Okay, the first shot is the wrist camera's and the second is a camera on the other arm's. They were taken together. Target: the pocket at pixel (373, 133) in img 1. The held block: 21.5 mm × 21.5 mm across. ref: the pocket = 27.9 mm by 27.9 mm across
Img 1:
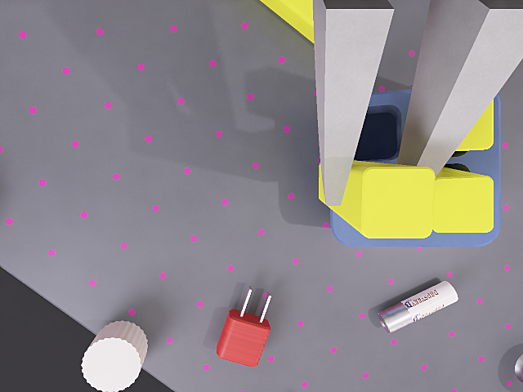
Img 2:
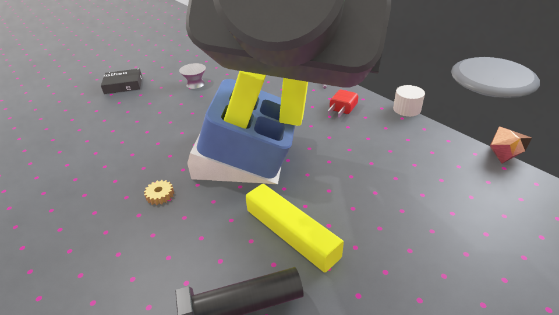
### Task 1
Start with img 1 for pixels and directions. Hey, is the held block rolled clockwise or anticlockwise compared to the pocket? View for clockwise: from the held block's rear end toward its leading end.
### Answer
Clockwise
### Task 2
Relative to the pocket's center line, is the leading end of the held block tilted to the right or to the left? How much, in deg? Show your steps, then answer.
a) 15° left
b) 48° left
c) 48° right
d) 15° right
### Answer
Leading end at (339,181)
50 mm back along its center line: (363,190)
If it were straight, that would be at (329,189)
The difference has a component of 34.0 px to the right
At about 2.56 px/mm, that's 34.0 / 2.56 = 13.3 mm
Its rear end leans asin(13.3 / 50) = 15° that way, so its leading end points to the left
Answer: a
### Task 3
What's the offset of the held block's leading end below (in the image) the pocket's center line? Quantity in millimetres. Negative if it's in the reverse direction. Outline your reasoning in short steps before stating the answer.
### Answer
Leading end at (339,181), pocket at (373,133)
Gap along the axis ≈ 2.8 mm
Pushed straight in, it lands at (339,180)
Its miss has a component of 47.0 px toward the bottom of the picture
Scale that way ≈ 1.93 px/mm
Offset = 47.0 / 1.93 = 24.4 mm
Answer: 24.4
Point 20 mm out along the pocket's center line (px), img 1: (373,131)
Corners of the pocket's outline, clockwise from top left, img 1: (344,108), (401,103), (402,159), (346,162)
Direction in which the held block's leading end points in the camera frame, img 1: [0.00, -0.11, 0.99]
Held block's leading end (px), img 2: (291,118)
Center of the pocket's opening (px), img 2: (269,128)
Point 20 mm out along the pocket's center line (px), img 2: (277,111)
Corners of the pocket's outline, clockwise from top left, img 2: (258,114), (285,125), (282,142), (252,131)
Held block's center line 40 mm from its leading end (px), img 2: (295,81)
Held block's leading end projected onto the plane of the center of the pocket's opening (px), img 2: (290,121)
